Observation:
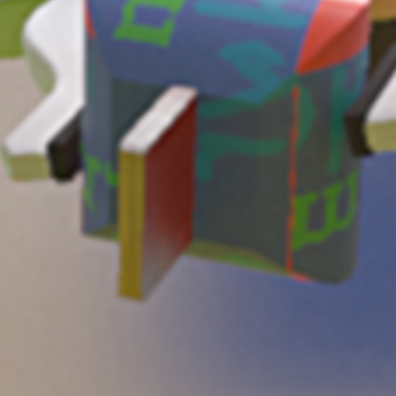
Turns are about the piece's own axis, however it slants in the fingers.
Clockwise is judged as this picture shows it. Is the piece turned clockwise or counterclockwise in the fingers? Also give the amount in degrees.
Clockwise, 16 degrees
